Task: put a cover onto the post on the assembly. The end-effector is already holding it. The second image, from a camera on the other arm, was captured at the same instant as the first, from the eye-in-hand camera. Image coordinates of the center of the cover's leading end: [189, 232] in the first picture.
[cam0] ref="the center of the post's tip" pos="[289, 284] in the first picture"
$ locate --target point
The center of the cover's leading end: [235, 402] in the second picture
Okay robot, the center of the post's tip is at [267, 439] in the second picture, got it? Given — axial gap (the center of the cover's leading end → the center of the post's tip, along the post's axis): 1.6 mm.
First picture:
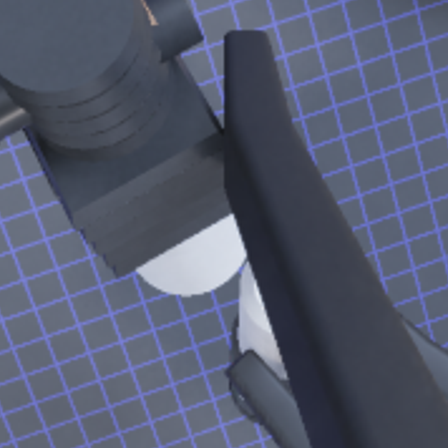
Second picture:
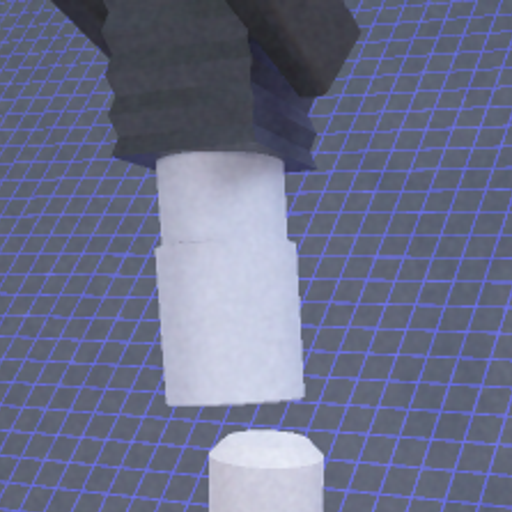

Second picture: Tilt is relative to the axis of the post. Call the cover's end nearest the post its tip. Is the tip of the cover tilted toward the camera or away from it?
toward
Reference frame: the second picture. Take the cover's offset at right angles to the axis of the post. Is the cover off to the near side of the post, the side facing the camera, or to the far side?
far
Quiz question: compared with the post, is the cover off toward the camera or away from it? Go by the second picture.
Away from it
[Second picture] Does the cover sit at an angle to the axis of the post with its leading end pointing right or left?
right
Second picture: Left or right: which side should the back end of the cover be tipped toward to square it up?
Right
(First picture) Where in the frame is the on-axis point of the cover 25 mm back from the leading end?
[154, 175]
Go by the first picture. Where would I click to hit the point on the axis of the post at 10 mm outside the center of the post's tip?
[292, 267]
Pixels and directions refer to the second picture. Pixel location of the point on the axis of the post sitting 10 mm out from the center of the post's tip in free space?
[269, 358]
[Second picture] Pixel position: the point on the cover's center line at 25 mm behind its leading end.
[223, 213]
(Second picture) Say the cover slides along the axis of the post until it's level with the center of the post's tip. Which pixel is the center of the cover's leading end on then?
[235, 413]
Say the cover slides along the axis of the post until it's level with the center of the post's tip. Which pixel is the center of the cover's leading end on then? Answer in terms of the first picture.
[189, 235]
